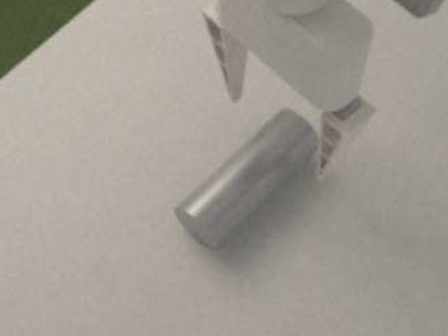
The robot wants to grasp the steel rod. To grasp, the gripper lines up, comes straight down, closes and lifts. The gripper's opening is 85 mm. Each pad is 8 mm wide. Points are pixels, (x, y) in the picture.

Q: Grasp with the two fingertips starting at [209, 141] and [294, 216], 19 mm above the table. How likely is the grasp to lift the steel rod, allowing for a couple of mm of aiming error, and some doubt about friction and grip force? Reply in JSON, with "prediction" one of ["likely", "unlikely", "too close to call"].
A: {"prediction": "likely"}
